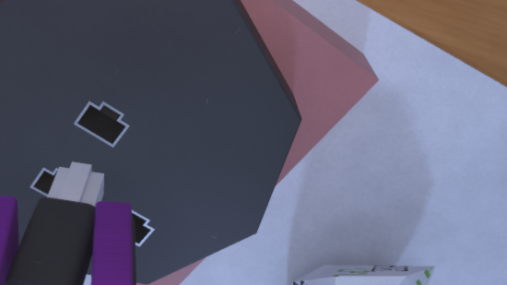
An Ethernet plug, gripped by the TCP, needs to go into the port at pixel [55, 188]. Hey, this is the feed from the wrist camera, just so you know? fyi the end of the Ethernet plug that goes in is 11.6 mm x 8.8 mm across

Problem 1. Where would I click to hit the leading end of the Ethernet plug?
[81, 179]

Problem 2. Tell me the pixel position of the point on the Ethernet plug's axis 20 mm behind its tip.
[63, 232]

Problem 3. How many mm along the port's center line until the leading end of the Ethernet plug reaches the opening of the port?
32 mm

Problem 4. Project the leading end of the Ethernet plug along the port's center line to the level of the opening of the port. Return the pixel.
[92, 119]

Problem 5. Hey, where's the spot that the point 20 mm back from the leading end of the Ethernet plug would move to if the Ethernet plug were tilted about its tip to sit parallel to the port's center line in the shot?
[73, 227]

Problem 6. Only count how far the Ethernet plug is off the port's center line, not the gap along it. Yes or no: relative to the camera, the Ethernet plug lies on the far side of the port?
No

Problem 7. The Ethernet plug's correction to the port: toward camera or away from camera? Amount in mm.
Away from camera, 27 mm.

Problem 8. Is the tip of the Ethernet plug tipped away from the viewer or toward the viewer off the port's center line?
Toward

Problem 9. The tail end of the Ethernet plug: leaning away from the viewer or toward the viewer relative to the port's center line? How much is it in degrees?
7° away

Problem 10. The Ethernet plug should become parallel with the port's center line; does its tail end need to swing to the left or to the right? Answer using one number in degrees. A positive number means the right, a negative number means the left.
+6

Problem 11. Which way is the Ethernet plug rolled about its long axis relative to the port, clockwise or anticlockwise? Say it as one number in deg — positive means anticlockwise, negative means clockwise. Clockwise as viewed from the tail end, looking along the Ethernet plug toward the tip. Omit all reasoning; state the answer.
+30

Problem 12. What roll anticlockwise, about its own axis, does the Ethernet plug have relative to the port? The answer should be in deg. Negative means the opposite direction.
+30

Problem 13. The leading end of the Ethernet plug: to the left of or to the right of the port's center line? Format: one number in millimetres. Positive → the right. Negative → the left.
+7
